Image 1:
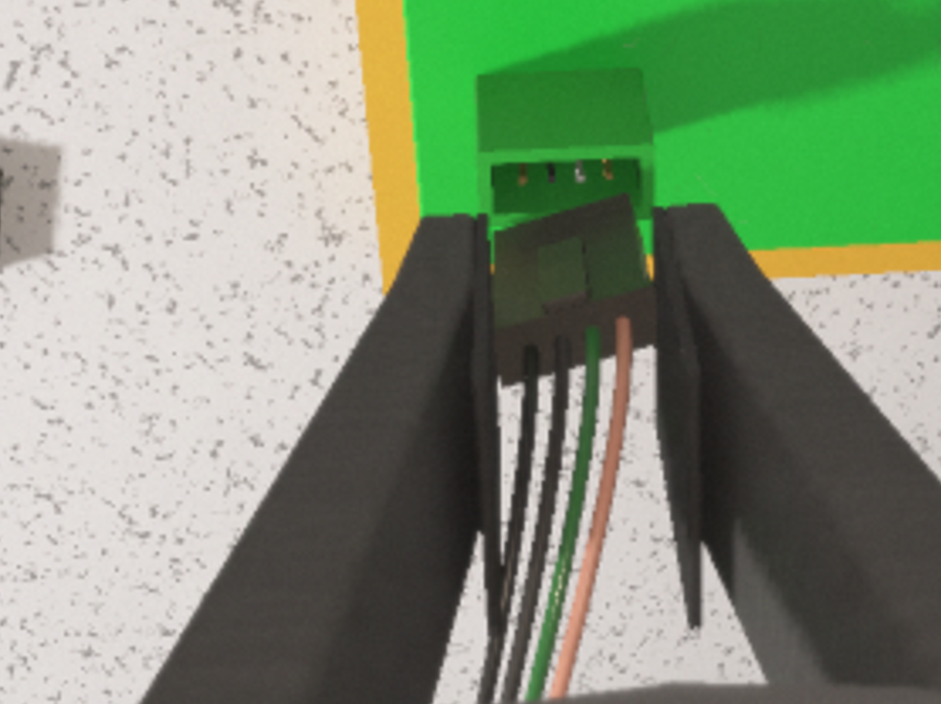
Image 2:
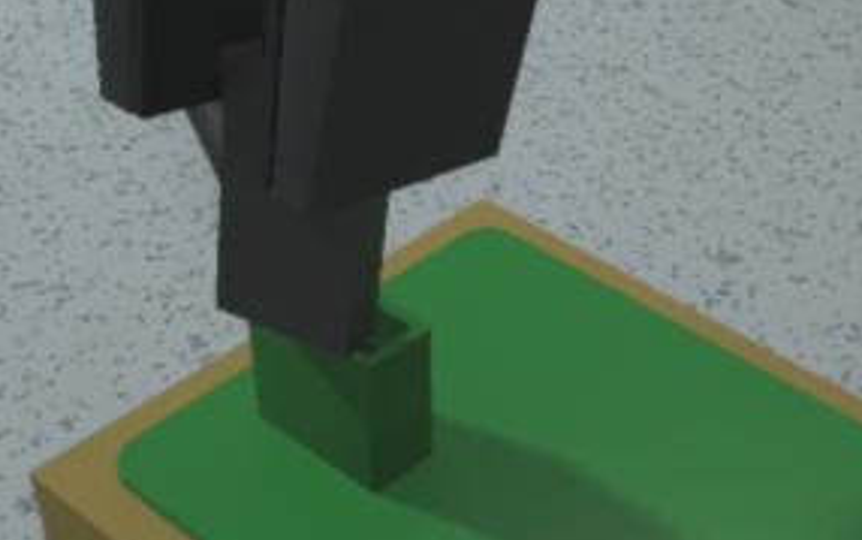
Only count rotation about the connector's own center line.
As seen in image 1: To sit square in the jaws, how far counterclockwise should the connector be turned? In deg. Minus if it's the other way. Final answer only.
-15
